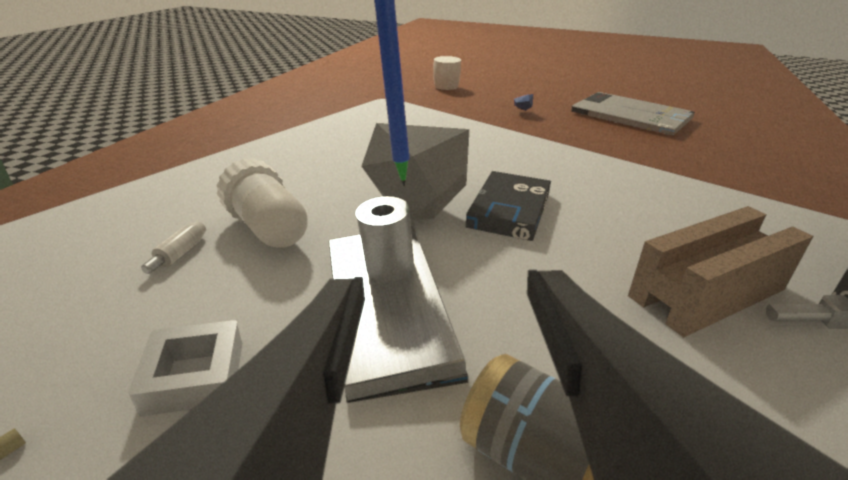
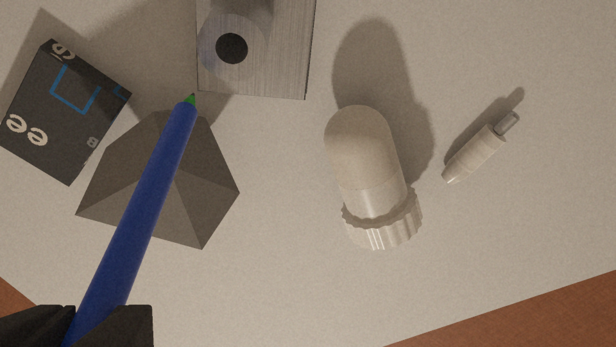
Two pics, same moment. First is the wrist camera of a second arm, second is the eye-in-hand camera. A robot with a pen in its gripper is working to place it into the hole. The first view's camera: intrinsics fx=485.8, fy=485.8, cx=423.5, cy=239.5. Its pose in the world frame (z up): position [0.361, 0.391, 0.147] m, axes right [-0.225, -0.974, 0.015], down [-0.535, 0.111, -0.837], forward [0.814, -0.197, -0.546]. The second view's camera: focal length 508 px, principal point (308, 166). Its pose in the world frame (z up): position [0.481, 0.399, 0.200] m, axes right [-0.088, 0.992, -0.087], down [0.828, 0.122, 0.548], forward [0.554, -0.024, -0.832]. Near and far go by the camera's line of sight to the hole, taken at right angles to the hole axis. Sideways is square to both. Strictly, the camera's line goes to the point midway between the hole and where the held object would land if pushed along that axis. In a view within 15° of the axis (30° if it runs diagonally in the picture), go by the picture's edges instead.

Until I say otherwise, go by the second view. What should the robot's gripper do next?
Shift the pen 6.3 mm to the right and 20.3 mm toward the viewer. Then guide it straight in.
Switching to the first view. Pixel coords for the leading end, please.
(403, 185)
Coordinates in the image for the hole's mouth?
(382, 210)
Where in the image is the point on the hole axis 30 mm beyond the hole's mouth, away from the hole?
(373, 146)
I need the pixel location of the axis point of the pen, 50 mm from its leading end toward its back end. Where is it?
(392, 77)
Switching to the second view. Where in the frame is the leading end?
(193, 93)
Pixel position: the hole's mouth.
(231, 48)
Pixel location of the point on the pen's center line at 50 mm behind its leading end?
(157, 177)
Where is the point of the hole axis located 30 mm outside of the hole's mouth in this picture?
(218, 87)
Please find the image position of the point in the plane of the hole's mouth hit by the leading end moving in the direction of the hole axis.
(194, 92)
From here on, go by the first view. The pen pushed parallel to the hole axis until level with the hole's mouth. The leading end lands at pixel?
(404, 187)
